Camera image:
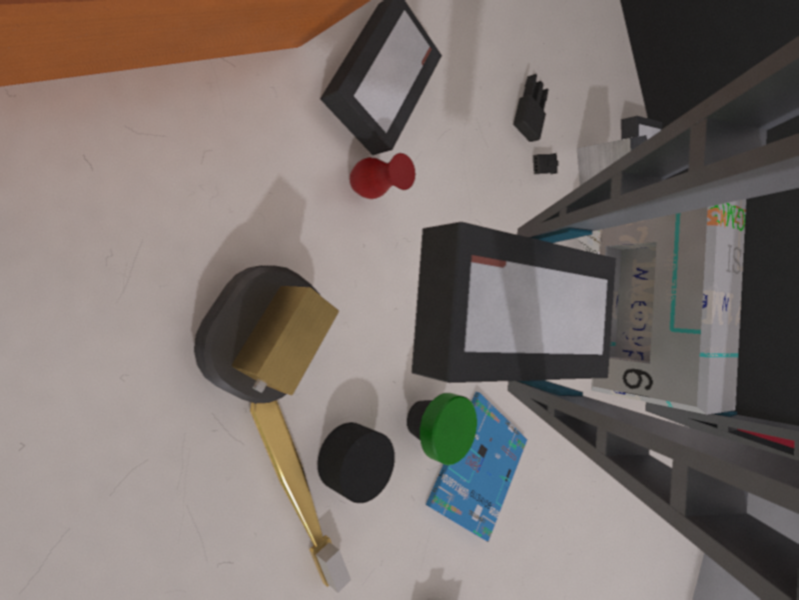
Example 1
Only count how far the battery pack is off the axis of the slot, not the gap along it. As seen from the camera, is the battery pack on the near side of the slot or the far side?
near

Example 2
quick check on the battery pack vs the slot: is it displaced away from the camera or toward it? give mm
toward the camera, 2.2 mm

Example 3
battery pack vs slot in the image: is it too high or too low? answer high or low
low

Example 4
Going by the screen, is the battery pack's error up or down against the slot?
The error is down on the screen.

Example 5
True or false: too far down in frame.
True
